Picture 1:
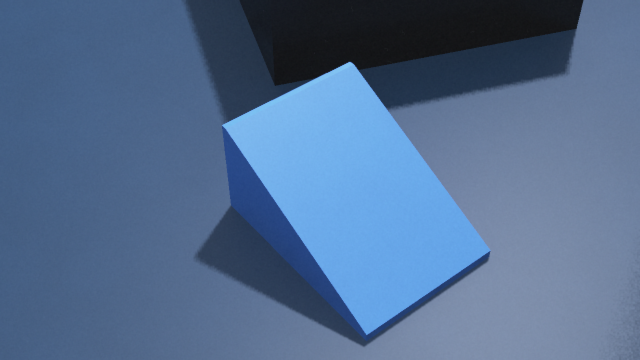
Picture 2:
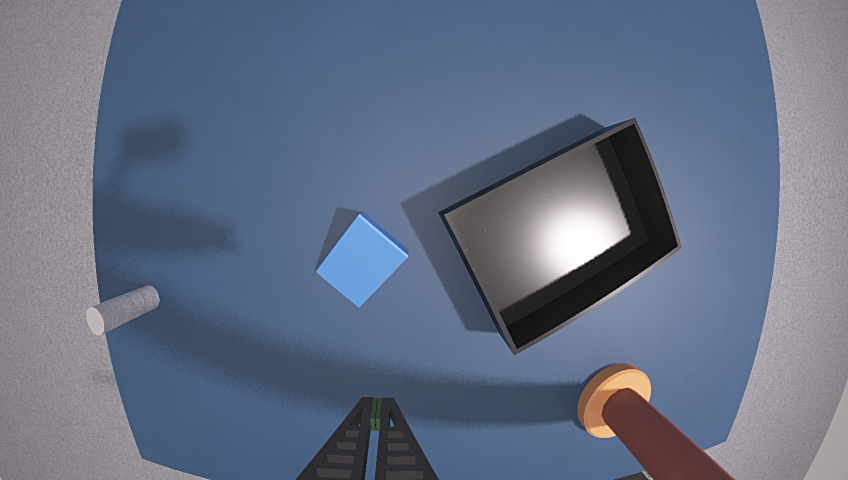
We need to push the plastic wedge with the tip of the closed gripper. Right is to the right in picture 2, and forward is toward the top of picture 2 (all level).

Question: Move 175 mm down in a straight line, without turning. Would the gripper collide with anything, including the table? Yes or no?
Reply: No
